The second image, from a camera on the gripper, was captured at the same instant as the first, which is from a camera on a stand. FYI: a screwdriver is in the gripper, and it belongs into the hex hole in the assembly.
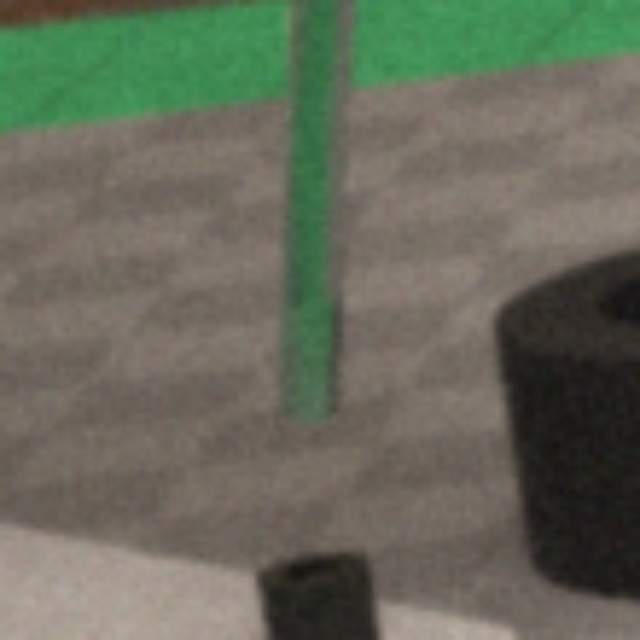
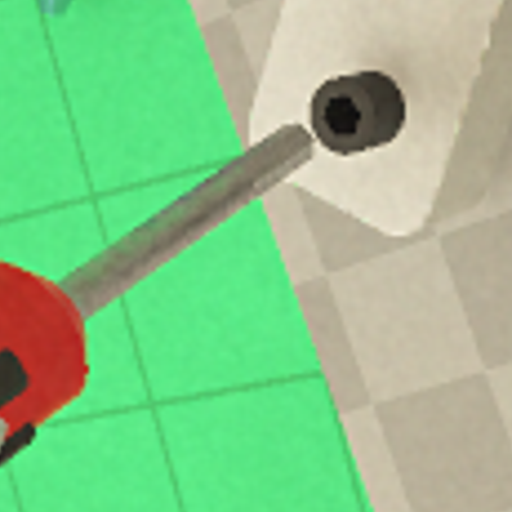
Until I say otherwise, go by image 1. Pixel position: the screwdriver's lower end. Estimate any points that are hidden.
(308, 412)
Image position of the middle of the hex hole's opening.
(312, 568)
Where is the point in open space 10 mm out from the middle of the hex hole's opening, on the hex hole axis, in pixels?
(288, 434)
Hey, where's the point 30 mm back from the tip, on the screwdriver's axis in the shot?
(321, 30)
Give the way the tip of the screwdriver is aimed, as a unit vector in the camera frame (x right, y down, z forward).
[-0.05, 0.74, 0.67]
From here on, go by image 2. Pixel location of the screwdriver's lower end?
(301, 139)
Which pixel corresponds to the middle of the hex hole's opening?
(341, 116)
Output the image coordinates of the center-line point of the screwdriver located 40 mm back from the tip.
(23, 335)
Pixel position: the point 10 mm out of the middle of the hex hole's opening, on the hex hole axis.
(290, 129)
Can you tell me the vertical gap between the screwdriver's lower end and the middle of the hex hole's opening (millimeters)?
11.1 mm
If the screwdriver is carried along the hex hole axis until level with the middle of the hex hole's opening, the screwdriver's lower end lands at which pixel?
(357, 124)
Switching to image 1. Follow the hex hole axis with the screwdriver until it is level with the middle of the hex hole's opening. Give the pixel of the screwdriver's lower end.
(334, 560)
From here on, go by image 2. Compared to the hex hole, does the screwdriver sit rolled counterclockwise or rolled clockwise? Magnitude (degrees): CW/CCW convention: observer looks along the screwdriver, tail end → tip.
Unclear from this view: somewhere between 13° clockwise and 18° counterclockwise. I'd look again from closer, or from another side.
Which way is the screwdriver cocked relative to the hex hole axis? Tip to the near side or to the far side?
near side
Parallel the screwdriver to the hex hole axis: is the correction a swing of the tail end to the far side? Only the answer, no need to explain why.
no
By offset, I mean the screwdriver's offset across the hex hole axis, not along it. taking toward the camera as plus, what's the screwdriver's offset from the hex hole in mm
+1.7 mm
